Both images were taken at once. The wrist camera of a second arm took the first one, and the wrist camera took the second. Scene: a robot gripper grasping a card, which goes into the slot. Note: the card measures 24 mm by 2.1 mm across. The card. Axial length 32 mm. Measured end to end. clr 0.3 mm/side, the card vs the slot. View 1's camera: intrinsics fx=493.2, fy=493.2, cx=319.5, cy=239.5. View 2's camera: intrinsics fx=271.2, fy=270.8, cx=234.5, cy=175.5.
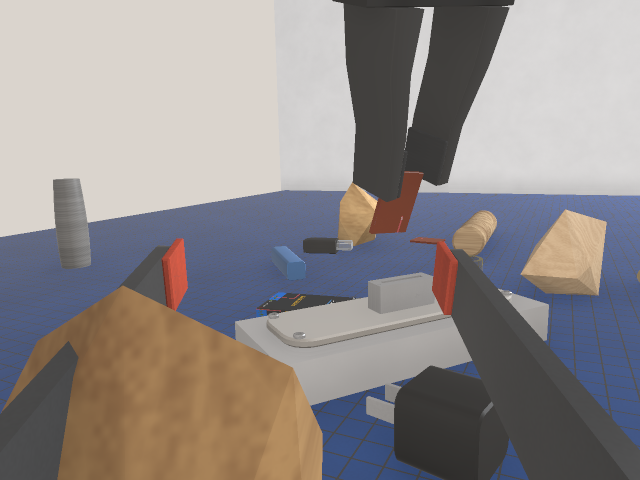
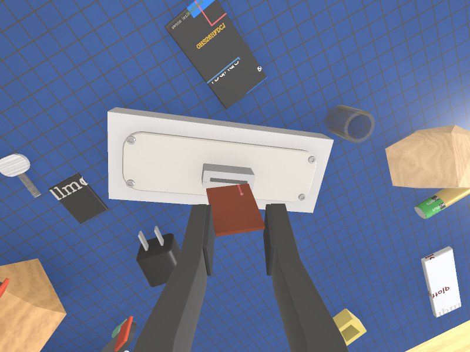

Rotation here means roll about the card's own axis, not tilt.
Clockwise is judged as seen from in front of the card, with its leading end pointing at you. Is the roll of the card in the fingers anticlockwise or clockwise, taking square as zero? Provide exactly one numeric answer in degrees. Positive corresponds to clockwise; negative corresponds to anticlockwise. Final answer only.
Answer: -3.3
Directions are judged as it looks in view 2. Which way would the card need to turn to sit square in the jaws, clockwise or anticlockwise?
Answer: Anticlockwise
